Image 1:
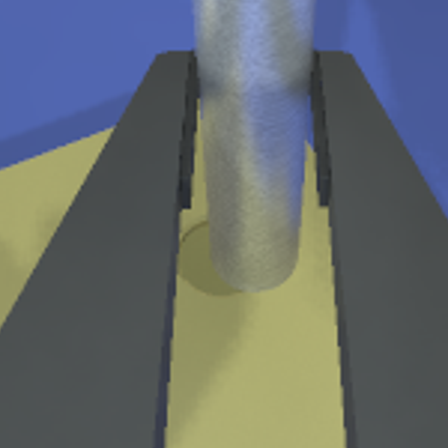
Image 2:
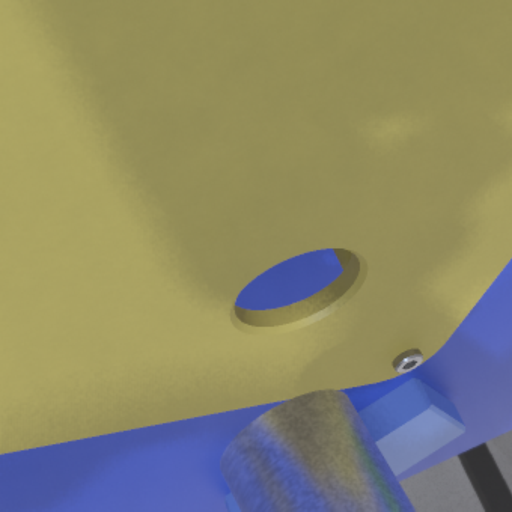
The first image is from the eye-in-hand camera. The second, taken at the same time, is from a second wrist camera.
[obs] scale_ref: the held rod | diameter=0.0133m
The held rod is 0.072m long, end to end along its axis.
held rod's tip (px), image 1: (254, 252)
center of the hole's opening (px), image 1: (220, 254)
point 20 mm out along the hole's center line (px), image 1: (230, 200)
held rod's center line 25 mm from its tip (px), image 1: (254, 171)
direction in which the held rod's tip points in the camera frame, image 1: [0.00, 0.62, 0.78]
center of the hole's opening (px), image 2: (301, 292)
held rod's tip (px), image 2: (287, 434)
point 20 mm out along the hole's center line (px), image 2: (371, 447)
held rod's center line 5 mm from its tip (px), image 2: (309, 476)
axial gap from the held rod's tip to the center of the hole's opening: 16 mm
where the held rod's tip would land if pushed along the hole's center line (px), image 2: (232, 301)
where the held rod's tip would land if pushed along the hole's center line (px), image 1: (244, 293)
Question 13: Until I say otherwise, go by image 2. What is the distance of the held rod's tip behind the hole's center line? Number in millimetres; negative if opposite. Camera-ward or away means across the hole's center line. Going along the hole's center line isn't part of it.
-4
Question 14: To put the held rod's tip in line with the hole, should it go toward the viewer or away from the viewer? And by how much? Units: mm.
4 mm away
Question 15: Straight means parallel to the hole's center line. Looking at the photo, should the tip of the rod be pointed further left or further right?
It should be pointed further right.
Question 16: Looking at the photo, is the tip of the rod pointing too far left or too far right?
It's pointing too far left.
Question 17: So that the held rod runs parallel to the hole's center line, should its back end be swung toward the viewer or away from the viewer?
away
